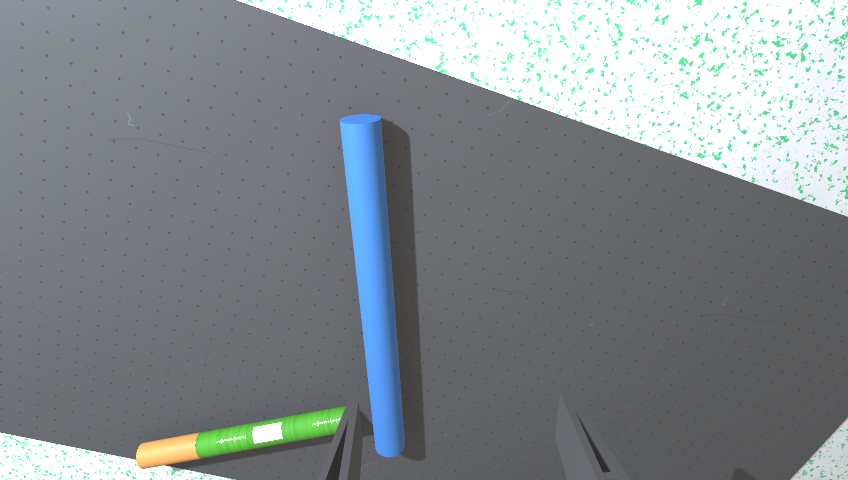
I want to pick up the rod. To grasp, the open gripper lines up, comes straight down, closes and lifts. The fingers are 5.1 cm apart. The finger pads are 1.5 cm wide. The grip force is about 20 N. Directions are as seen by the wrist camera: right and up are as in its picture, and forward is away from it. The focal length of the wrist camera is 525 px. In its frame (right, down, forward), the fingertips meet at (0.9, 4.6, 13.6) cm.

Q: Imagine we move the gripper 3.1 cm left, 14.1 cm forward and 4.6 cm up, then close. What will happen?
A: It's held firmly, and lifts cleanly.

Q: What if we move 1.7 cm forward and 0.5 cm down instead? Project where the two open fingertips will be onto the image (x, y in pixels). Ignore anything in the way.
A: (367, 417) and (542, 411)

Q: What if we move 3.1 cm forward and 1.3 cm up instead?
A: (372, 348) and (532, 343)

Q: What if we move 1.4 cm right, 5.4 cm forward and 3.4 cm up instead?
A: (418, 275) and (559, 270)

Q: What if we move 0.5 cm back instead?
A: (358, 429) and (562, 421)

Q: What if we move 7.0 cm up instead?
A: (360, 152) and (557, 147)

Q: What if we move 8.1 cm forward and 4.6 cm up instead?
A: (384, 243) and (507, 239)
